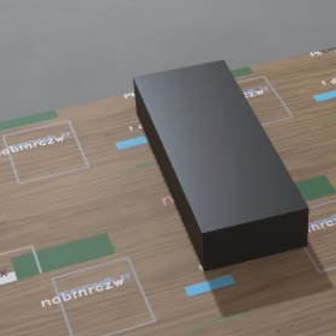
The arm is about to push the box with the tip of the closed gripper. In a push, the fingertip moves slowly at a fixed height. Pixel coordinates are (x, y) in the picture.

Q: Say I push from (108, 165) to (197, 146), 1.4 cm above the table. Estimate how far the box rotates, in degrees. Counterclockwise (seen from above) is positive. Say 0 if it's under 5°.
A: -23
